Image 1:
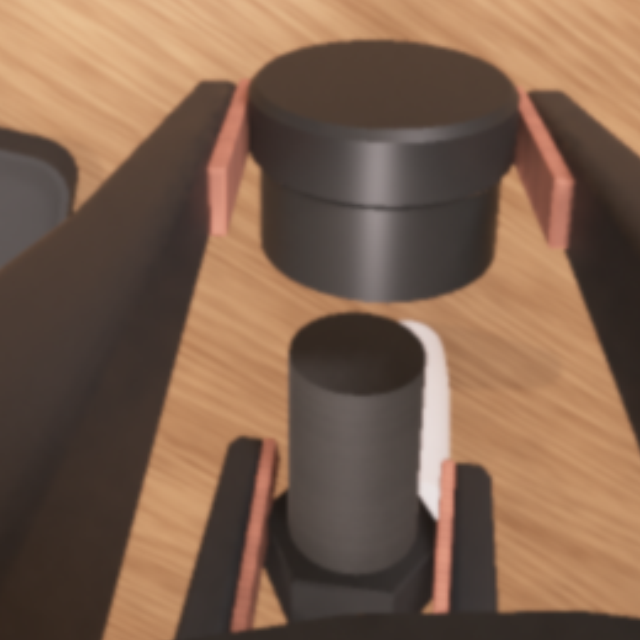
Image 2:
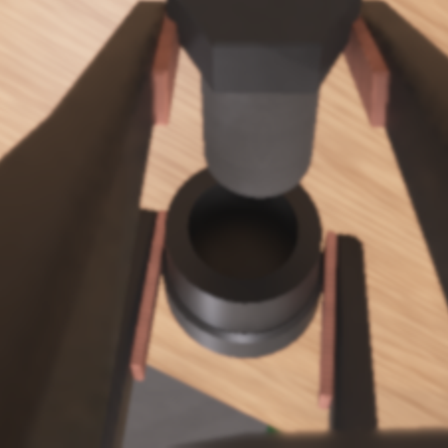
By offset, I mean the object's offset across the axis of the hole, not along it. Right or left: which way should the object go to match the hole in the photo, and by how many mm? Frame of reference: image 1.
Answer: Right, 2.4 mm
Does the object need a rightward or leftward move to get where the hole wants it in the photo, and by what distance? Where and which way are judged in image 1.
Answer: Rightward, 2.4 mm
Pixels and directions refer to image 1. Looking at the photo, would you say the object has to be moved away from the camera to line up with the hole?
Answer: No
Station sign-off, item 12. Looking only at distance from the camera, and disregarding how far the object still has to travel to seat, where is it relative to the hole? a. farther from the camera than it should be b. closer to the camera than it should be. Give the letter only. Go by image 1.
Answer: a
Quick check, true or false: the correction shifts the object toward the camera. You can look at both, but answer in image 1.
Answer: True
